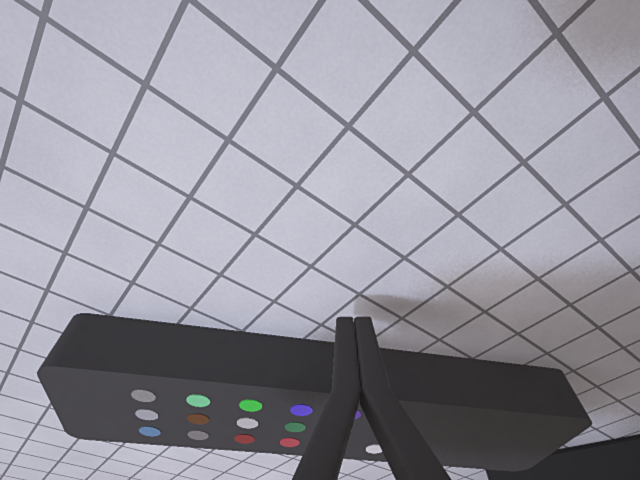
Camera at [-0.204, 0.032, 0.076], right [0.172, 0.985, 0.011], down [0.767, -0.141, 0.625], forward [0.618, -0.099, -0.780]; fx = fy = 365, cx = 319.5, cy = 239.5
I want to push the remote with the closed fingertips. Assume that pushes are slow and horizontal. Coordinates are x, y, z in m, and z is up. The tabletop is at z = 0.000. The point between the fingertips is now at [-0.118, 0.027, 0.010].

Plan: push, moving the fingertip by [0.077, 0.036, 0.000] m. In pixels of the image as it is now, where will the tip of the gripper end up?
[462, 433]

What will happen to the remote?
It slides, and turns clockwise by about 20° (seen from above).

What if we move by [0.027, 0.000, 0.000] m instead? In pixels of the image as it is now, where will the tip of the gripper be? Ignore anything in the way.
[362, 377]

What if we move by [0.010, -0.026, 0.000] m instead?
[272, 356]

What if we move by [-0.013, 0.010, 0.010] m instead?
[393, 322]

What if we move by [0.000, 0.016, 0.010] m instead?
[418, 352]
